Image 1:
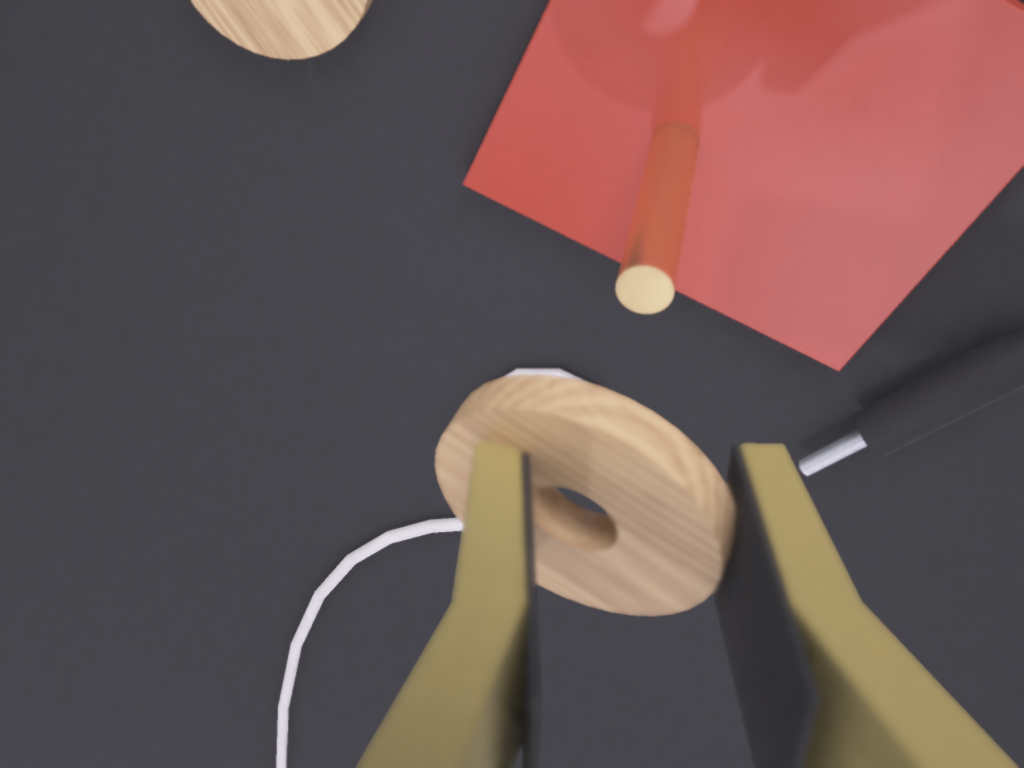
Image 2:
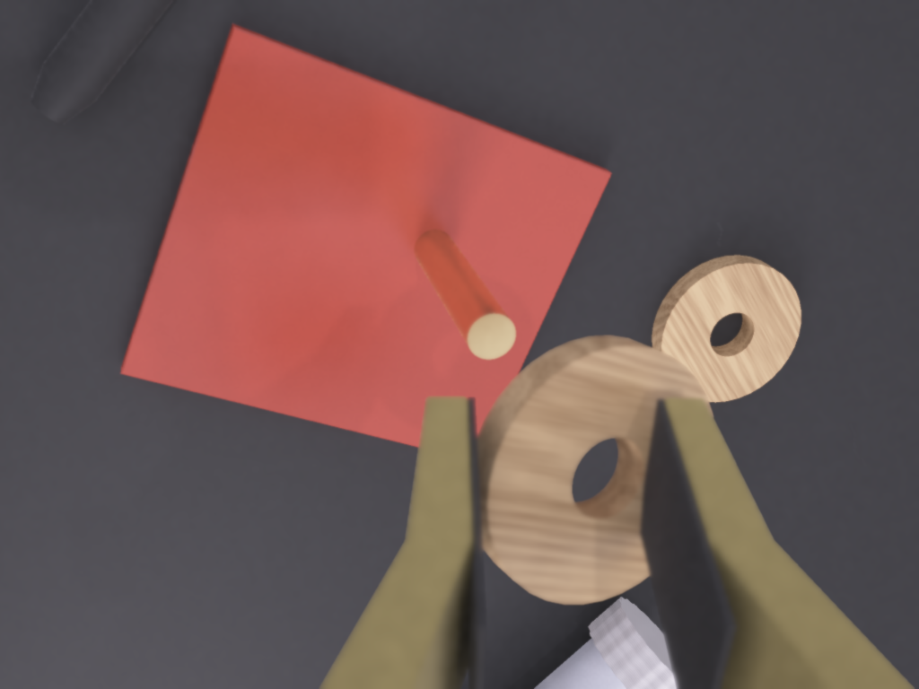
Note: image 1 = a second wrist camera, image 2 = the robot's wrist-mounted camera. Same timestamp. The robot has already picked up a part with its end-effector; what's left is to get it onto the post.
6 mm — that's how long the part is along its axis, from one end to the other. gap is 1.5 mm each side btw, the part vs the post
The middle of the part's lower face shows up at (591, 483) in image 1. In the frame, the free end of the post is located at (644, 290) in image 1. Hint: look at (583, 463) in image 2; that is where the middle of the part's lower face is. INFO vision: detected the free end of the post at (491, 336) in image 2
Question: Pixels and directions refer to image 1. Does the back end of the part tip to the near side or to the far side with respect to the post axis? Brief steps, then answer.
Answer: If it were straight, the part would be seen about 46° from end-on
It's seen about 56° from end-on
Its back end leans 56 - 46 = 10° to the far side, so its leading end points to the near side
Answer: Far side
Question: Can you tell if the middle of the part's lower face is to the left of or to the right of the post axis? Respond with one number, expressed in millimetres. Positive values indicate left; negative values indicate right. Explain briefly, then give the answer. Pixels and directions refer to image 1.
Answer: Leading end at (591, 483), post at (644, 290)
Gap along the axis ≈ 43.1 mm
Pushed straight on, it lands at (634, 285)
Its miss has a component of 10.5 px left
Scale that way ≈ 6.54 px/mm
Offset = 10.5 / 6.54 = 1.6 mm
Answer: 1.6
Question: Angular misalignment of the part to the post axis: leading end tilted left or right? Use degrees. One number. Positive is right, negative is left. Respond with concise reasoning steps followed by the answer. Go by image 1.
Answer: Leading end at (591, 483)
10 mm back along its center line: (559, 544)
If it were straight, that would be at (578, 542)
The difference has a component of 18.2 px left
At about 8.44 px/mm, that's 18.2 / 8.44 = 2.2 mm
Its back end leans asin(2.2 / 10) = 13° that way, so its leading end points right
Answer: 13
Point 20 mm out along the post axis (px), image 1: (627, 371)
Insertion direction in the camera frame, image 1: [0.21, -0.64, 0.74]
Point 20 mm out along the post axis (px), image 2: (525, 387)
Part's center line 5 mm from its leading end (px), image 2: (604, 476)
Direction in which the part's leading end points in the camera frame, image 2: [-0.45, -0.25, 0.85]
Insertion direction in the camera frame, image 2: [-0.24, -0.42, 0.88]
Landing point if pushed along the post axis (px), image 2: (500, 338)
